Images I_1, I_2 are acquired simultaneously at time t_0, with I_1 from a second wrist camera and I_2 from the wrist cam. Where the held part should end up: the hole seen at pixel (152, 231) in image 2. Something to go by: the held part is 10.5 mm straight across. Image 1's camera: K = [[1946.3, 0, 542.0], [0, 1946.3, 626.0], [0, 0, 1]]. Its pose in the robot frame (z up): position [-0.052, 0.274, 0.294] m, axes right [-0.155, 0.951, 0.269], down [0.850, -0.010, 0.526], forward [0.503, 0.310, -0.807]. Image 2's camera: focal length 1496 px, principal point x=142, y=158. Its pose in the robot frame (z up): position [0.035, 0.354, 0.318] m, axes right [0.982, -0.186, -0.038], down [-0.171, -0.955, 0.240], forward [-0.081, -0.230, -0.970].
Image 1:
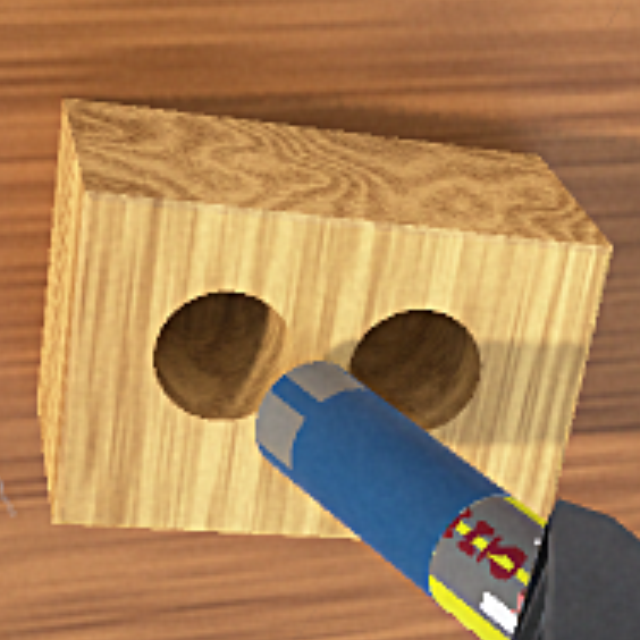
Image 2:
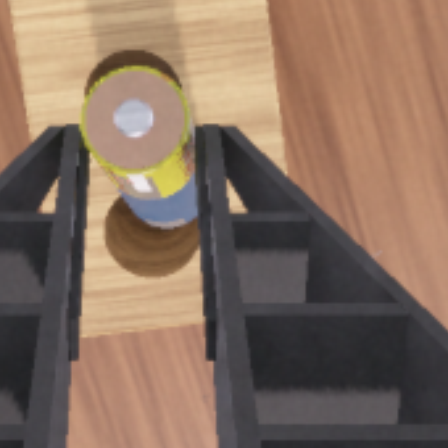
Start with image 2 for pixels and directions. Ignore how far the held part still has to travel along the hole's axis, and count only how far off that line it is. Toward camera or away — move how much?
7.3 mm away from the camera.
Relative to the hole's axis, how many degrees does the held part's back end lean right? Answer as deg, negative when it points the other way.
-5
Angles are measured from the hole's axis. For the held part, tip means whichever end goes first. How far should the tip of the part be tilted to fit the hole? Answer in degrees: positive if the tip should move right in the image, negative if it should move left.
-5°
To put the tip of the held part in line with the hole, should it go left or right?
Left
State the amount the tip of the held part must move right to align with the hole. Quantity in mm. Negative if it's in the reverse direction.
-1.4
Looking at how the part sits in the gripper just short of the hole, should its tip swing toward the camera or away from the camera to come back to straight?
Its tip should swing 23° toward the camera.
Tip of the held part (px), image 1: x=303, y=413
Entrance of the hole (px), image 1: x=224, y=357
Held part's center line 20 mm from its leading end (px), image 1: x=436, y=518
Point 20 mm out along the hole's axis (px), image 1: x=258, y=461
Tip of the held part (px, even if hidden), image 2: x=167, y=186
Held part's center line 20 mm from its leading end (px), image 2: x=154, y=160
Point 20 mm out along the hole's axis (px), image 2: x=146, y=282
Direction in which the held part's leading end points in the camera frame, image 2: [0.09, 0.16, 0.98]
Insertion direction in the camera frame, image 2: [0.04, -0.24, 0.97]
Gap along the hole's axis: 4.1 mm
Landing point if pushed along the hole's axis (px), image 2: x=168, y=177
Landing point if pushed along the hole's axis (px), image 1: x=295, y=393
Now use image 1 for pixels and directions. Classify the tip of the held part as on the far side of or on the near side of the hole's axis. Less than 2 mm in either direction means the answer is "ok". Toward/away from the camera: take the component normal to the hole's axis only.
Far side
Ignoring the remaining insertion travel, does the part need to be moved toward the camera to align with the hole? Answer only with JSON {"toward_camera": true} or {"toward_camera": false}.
{"toward_camera": true}
